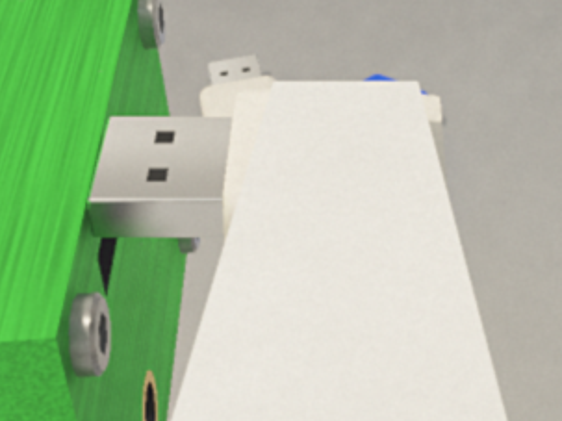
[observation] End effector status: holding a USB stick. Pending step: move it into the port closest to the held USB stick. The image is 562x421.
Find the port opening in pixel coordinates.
(110, 230)
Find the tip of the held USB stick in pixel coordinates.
(100, 175)
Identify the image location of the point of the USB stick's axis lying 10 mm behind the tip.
(210, 175)
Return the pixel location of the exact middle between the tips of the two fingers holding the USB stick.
(346, 158)
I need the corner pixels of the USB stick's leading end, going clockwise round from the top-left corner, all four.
(108, 115), (112, 152), (91, 239), (86, 200)
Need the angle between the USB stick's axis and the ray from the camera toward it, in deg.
79
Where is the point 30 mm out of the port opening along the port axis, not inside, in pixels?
(427, 208)
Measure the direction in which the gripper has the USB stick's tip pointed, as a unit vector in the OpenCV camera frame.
[-1.00, 0.00, 0.00]
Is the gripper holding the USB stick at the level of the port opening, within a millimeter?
yes
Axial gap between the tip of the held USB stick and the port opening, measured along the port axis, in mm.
0.4 mm
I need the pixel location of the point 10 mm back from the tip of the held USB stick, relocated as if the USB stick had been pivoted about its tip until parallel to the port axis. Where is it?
(209, 167)
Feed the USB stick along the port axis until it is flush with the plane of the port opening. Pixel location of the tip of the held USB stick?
(95, 175)
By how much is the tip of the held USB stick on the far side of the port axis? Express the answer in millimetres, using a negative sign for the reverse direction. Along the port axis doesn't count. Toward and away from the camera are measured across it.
-5.7
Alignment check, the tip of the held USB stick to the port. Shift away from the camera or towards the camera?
away
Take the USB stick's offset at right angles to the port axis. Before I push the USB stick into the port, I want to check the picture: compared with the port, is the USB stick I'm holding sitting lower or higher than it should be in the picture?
higher
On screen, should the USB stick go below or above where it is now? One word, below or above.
below
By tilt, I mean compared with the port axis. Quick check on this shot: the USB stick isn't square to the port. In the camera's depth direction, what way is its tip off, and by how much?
Toward the camera, 2°
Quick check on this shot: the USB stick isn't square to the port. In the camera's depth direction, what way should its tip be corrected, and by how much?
Away from the camera, 2°
